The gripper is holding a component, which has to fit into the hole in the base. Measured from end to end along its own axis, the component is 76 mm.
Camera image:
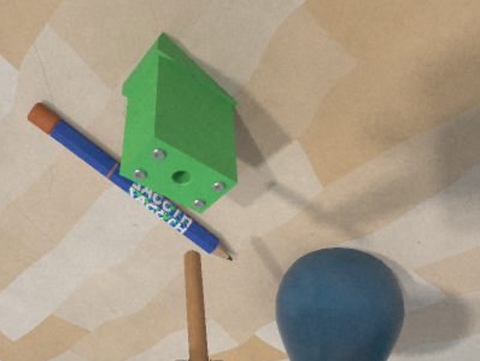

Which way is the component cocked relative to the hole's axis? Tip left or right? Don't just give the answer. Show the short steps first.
Tip at [191, 253]
30 mm back along its center line: [196, 319]
If it were straight, that would be at [192, 318]
The difference has a component of 4.2 px right
At about 2.66 px/mm, that's 4.2 / 2.66 = 1.6 mm
Its tail end leans asin(1.6 / 30) = 3° that way, so its tip points left
Answer: Left

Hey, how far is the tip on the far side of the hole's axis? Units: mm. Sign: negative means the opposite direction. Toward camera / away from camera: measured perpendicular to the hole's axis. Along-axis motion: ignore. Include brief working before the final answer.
Tip at [191, 253], hole at [181, 178]
Gap along the axis ≈ 19.2 mm
Pushed straight in, it lands at [191, 216]
Its miss has a component of 38.4 px away from the camera
Scale that way ≈ 1.62 px/mm
Offset = 38.4 / 1.62 = 23.7 mm
Answer: 23.7

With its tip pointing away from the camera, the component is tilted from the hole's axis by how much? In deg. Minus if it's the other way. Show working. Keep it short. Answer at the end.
If it were straight, the component would be seen about 55° from end-on
It's seen about 56° from end-on
Its tail end leans 56 - 55 = 1° away from the camera, so its tip points toward the camera
Answer: -1

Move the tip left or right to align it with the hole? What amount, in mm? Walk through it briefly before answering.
Tip at [191, 253], hole at [181, 178]
Gap along the axis ≈ 19.2 mm
Pushed straight in, it lands at [191, 216]
Its miss has a component of 10.2 px right
Scale that way ≈ 2.44 px/mm
Offset = 10.2 / 2.44 = 4.2 mm
Answer: Left, 4.2 mm

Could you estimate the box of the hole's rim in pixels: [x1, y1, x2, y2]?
[172, 171, 191, 184]
